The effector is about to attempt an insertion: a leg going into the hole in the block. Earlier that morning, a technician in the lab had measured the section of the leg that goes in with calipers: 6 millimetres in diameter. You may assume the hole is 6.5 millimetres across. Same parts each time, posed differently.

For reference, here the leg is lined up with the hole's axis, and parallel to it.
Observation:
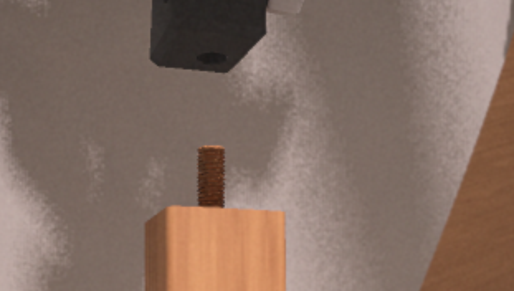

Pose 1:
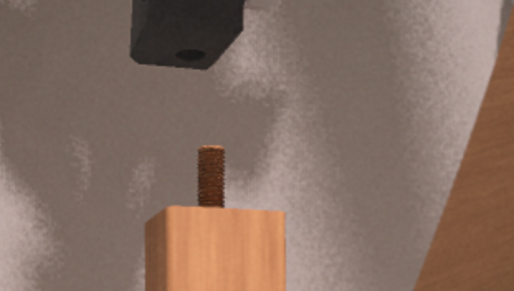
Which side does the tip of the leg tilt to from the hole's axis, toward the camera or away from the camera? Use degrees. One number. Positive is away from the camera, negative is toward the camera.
0
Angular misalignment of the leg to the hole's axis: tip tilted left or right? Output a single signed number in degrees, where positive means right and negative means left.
0
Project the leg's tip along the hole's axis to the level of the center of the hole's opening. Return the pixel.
(211, 55)

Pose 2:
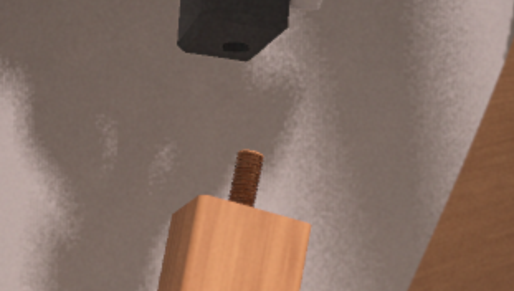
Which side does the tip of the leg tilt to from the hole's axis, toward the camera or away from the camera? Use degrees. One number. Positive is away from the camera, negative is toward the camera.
+7
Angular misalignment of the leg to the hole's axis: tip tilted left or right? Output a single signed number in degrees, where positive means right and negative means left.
+9
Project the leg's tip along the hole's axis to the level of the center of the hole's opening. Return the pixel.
(255, 38)
